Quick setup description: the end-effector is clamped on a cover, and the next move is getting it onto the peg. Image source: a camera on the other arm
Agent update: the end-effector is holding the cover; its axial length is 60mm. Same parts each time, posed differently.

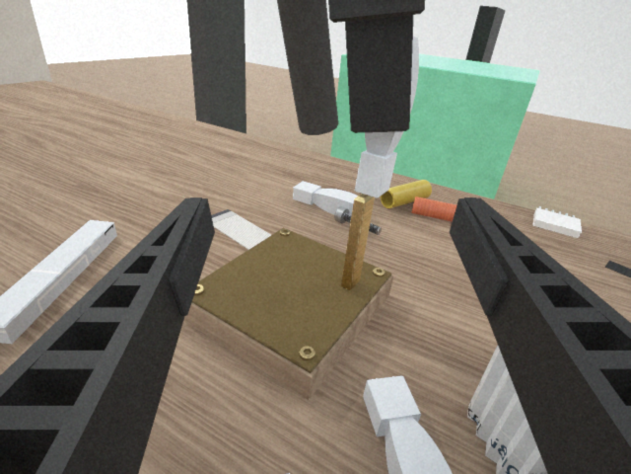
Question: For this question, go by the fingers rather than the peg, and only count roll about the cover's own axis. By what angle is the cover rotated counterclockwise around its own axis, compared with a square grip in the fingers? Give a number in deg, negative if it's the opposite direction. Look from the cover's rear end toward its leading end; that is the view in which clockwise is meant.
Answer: -18

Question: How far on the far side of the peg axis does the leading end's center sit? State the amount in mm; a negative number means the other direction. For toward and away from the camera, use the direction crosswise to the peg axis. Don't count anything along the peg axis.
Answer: +2.2
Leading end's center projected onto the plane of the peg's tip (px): (371, 193)
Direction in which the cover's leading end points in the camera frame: [-0.13, 0.89, 0.44]

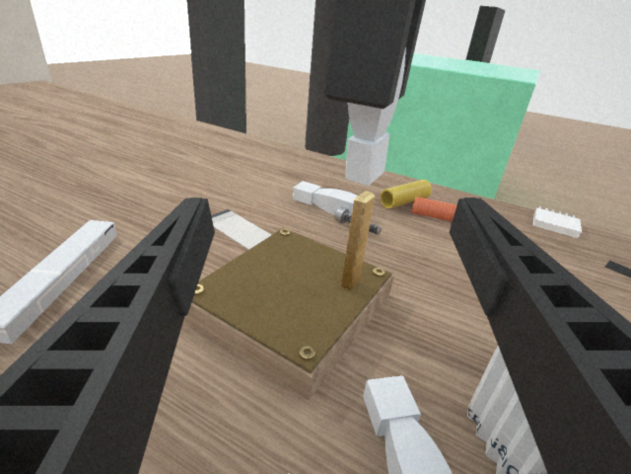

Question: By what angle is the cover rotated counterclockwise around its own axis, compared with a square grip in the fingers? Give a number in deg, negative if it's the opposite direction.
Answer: -14

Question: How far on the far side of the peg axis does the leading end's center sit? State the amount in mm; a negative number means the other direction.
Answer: -3.8
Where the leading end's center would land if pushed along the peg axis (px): (361, 197)
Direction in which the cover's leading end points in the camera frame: [-0.02, 0.81, 0.59]

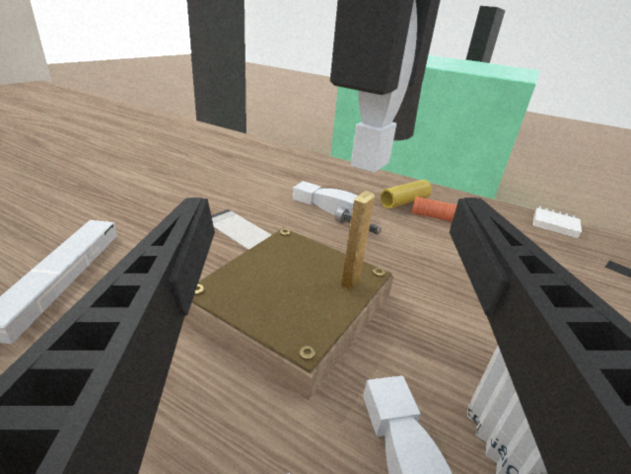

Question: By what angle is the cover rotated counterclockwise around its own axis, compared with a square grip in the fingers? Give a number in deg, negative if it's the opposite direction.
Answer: 0

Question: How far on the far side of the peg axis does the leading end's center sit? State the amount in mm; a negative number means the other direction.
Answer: 0.0
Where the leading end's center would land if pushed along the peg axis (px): (365, 194)
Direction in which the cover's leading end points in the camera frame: [-0.08, 0.85, 0.52]

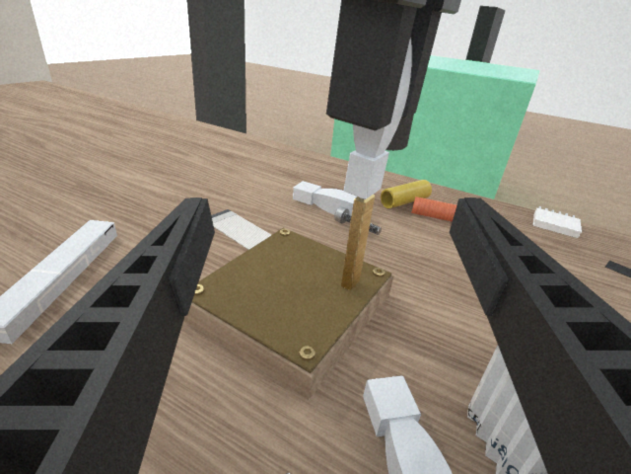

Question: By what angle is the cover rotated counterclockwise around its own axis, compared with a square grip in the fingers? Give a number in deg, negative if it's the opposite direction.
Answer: 0

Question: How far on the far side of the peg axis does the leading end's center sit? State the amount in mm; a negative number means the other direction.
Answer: -0.9
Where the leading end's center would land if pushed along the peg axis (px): (361, 194)
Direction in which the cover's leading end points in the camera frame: [-0.12, 0.84, 0.53]

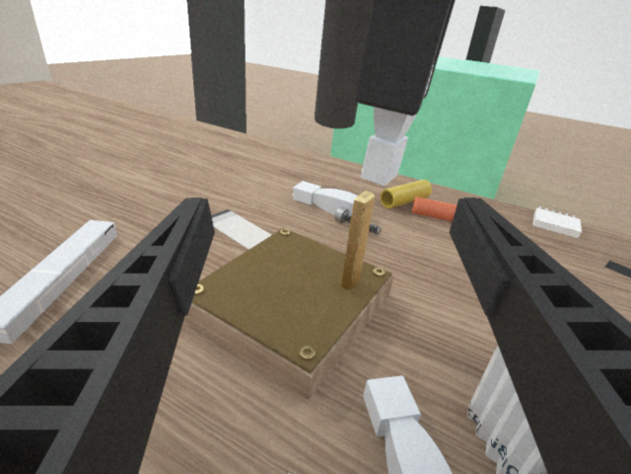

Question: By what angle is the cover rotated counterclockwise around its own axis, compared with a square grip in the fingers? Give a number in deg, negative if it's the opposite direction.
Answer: -11

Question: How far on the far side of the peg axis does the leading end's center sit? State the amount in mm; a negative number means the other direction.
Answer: -2.2
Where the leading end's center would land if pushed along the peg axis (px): (375, 198)
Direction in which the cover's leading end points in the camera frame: [-0.14, 0.82, 0.55]

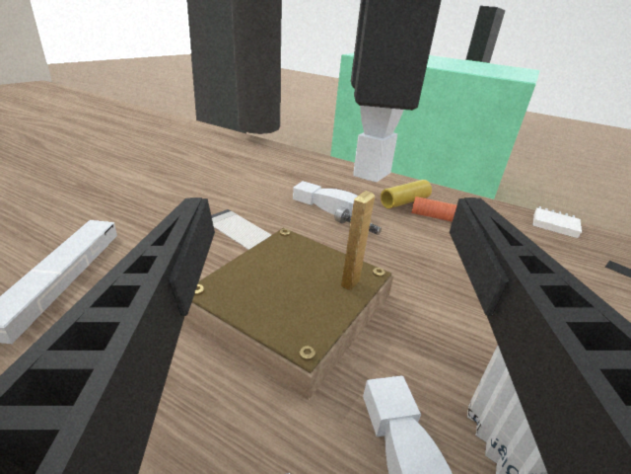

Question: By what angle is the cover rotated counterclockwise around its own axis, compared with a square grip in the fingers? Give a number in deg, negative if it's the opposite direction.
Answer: -30

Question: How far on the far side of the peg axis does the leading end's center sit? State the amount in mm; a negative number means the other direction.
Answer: -0.9
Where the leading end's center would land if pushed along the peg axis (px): (368, 195)
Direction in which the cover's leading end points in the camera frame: [-0.08, 0.87, 0.49]

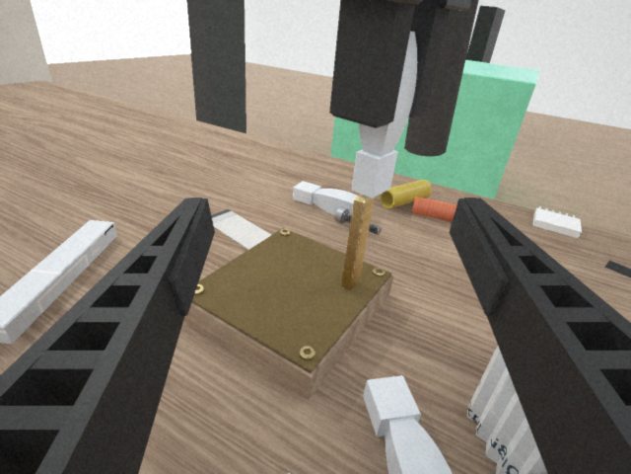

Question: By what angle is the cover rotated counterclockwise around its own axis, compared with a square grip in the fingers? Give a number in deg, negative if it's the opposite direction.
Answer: 0
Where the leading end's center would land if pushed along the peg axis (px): (370, 195)
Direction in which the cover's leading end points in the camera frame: [-0.08, 0.85, 0.52]

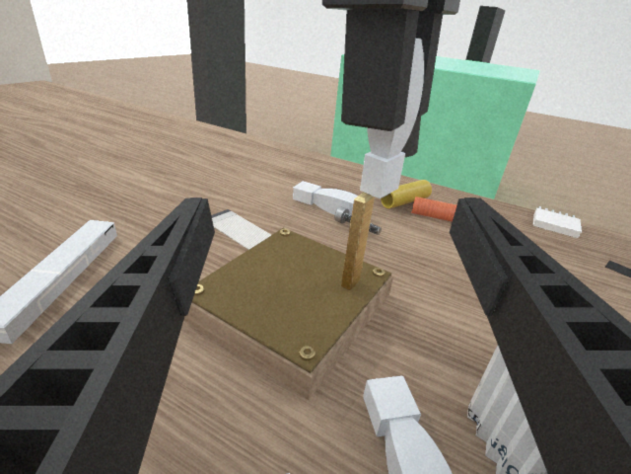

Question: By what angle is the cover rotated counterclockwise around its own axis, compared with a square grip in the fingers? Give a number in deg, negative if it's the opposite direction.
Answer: -10

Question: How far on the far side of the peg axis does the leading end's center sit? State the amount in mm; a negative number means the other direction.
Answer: +6.5
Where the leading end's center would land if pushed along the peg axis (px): (379, 190)
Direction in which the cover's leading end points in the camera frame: [-0.06, 0.83, 0.55]
